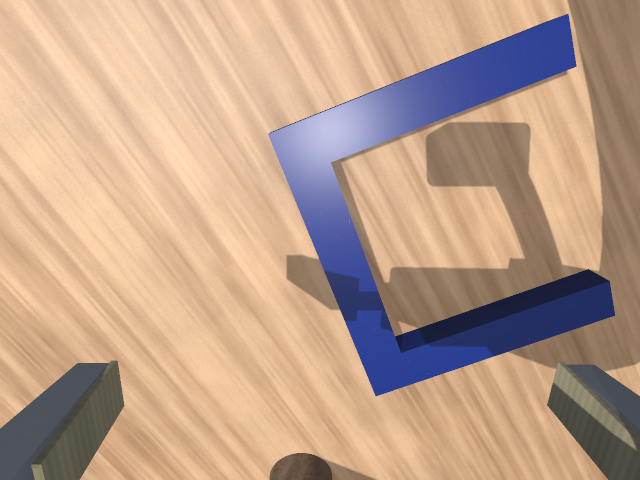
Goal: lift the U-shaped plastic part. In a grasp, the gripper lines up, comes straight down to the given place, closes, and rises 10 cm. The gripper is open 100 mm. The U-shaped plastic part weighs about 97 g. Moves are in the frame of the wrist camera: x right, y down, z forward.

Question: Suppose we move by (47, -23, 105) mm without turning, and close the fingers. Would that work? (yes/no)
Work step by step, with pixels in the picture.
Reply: Open fingertips: (325, 259) and (523, 262)
Their height above the table: 3 mm
Way in: a finger hits the U-shaped plastic part at (323, 270).
Answer: no
